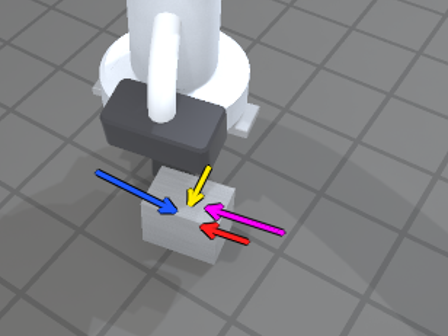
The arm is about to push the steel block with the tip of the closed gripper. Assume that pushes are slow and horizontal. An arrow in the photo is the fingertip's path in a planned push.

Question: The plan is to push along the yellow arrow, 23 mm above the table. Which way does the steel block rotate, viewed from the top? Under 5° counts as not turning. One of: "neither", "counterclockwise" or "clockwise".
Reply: neither

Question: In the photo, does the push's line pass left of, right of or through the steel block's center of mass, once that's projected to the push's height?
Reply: Through it
